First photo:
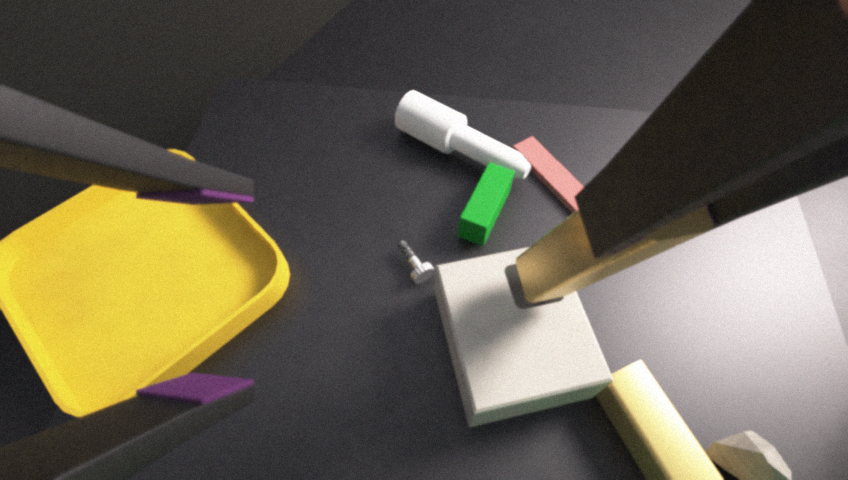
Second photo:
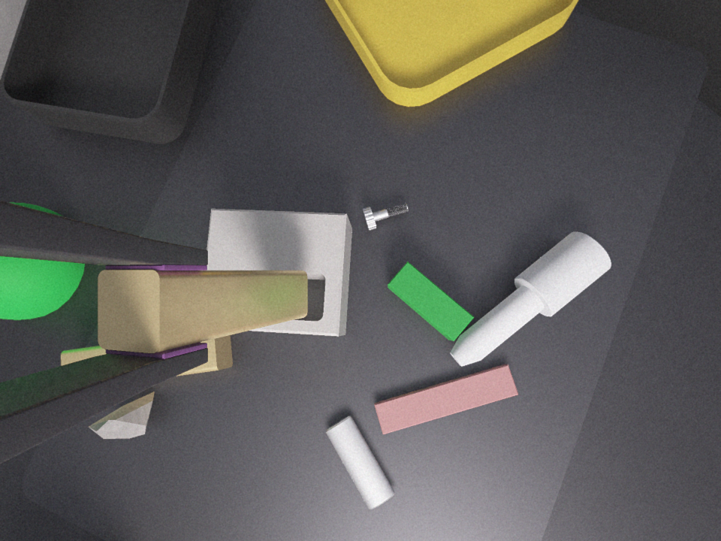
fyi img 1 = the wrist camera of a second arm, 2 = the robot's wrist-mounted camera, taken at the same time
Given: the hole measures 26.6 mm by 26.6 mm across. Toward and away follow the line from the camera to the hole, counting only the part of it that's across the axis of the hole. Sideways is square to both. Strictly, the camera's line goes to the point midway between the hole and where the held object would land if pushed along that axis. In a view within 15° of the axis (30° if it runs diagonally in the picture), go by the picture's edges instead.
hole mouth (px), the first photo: [533, 282]
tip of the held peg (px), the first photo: [542, 275]
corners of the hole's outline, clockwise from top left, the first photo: [502, 266], [548, 256], [566, 300], [517, 310]
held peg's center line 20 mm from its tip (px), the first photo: [560, 264]
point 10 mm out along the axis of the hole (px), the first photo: [537, 274]
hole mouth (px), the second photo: [300, 296]
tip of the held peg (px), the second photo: [286, 293]
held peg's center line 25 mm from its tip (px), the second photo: [259, 296]
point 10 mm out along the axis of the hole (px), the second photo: [296, 294]
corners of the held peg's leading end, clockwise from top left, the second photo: [265, 270], [307, 270], [307, 317], [265, 316]
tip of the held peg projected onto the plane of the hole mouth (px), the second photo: [293, 295]
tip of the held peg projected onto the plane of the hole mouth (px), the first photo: [536, 289]
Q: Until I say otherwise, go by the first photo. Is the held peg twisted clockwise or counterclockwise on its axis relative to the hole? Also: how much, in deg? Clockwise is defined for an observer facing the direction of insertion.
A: 2 degrees counterclockwise
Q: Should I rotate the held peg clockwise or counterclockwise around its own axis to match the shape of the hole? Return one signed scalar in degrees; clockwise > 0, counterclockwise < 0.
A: 2
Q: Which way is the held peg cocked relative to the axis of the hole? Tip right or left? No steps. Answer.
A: left
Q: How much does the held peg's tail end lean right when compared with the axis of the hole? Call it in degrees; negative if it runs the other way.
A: 16
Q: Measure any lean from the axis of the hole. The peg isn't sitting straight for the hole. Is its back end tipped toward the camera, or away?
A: Toward
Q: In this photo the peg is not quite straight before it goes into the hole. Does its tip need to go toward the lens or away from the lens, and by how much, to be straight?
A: Toward the lens, 6°
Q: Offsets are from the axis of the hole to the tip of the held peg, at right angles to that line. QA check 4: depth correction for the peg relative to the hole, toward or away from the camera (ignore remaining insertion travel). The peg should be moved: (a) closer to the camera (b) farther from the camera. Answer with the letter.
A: b
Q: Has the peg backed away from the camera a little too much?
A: No
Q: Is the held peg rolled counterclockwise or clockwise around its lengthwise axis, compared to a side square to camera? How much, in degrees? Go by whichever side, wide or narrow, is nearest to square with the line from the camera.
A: 18 degrees clockwise
